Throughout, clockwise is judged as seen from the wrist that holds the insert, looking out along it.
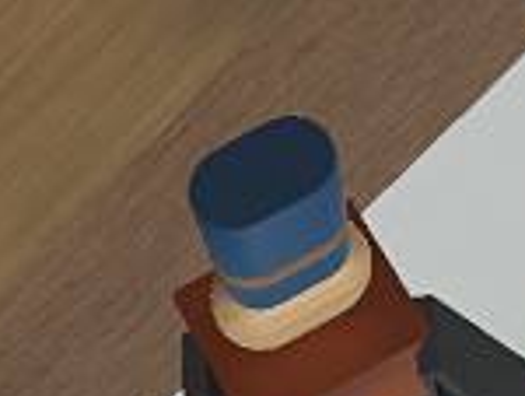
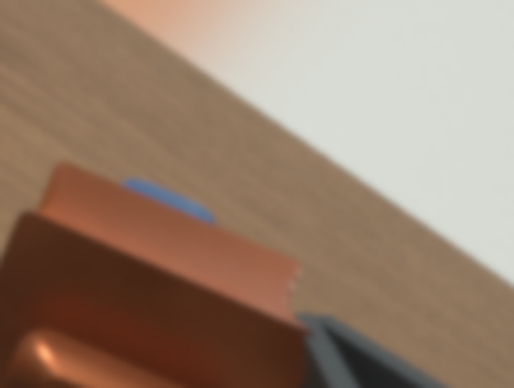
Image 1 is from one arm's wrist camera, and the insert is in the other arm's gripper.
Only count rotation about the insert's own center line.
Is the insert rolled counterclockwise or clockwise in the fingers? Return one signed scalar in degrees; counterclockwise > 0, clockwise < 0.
-23
